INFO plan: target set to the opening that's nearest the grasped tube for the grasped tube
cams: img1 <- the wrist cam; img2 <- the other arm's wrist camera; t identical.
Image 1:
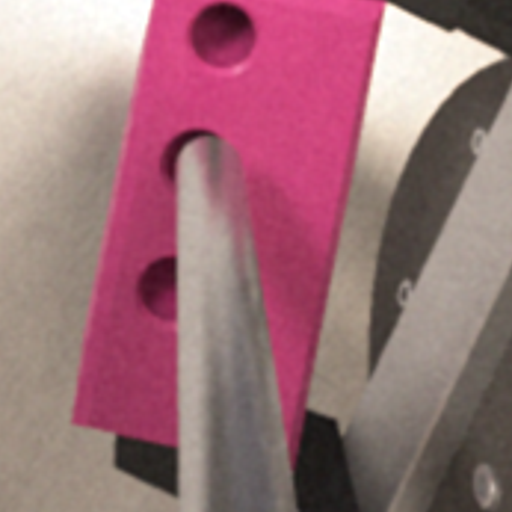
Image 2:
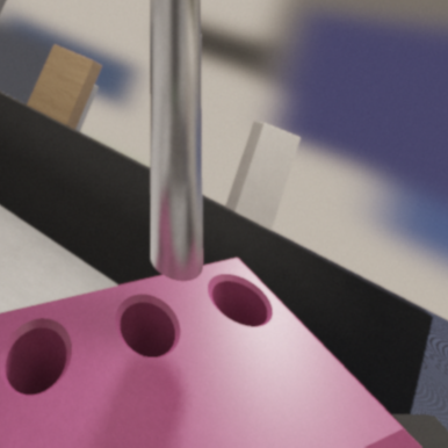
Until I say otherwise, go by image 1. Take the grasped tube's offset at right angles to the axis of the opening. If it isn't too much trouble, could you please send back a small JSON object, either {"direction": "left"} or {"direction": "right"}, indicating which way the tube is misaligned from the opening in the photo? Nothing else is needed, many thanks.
{"direction": "right"}

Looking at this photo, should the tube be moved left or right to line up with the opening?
It should be moved left.

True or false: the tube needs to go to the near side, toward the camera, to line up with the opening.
False

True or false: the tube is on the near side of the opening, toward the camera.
True

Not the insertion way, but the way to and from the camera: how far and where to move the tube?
5.9 mm farther from the camera
